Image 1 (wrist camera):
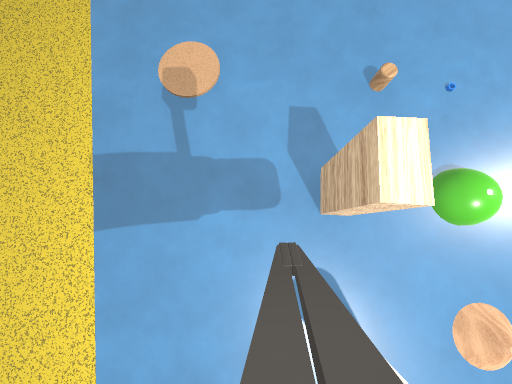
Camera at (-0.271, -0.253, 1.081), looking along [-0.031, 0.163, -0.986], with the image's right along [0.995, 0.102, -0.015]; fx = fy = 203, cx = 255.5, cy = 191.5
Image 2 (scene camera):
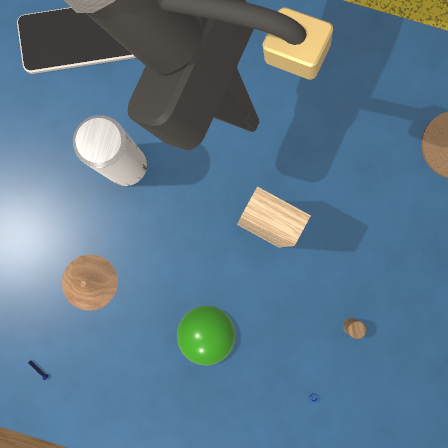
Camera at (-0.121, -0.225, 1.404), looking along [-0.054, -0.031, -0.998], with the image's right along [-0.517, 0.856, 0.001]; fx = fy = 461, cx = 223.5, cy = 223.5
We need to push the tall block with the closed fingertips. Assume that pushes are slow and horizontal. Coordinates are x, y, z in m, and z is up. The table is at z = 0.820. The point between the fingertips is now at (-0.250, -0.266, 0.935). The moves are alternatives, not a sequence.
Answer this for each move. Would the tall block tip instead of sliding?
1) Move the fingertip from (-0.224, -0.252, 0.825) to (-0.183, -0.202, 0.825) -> No.
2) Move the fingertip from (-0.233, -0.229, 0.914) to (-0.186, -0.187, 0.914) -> Yes.
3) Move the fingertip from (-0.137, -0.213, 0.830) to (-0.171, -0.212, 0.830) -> No.
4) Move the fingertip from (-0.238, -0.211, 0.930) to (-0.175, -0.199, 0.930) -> Yes.
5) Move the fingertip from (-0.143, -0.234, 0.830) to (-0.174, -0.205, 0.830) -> No.
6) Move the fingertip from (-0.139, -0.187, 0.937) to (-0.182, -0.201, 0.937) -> Yes.
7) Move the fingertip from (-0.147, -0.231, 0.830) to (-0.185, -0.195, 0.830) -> No.
